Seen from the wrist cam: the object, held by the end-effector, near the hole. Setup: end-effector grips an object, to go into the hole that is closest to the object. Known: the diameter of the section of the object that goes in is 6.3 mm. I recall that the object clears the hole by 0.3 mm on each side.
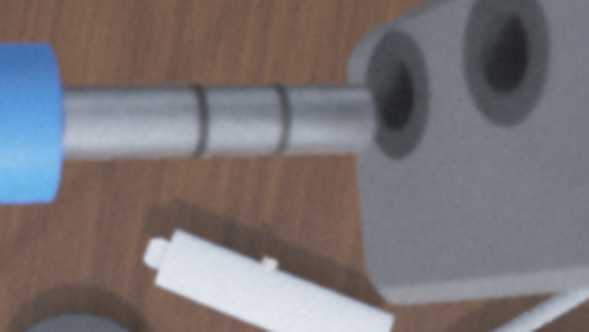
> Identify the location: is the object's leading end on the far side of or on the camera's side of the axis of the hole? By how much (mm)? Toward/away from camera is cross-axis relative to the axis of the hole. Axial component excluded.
0.0 mm
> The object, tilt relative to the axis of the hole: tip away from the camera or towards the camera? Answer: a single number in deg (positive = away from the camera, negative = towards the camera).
-2
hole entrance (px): [395, 94]
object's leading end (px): [368, 117]
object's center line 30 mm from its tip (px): [45, 122]
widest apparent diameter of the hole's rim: 74 px
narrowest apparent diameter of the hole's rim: 37 px
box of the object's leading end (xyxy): [357, 93, 379, 141]
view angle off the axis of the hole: 60°
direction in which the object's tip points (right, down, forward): [0.91, -0.01, 0.42]
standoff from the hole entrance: 3.0 mm
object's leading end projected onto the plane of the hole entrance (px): [396, 117]
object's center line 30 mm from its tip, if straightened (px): [48, 123]
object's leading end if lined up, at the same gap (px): [367, 94]
